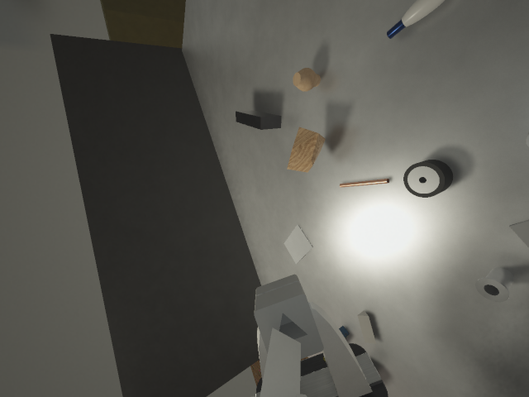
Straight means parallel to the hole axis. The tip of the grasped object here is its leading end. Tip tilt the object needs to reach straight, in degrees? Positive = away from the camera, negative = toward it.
+11°
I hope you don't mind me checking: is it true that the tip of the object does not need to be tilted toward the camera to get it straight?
Yes
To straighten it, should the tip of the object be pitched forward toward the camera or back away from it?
The tip should be pitched back away from the camera.
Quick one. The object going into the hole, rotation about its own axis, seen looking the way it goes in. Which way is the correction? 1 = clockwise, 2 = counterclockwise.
1
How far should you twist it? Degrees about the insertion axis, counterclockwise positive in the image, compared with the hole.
-15
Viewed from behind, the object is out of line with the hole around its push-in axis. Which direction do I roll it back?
Clockwise
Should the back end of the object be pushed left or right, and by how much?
Right, 13°
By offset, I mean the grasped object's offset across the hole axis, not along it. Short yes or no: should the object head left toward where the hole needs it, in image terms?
No
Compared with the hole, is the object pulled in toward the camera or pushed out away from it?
Pushed out
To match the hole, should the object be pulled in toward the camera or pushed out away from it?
Pulled in
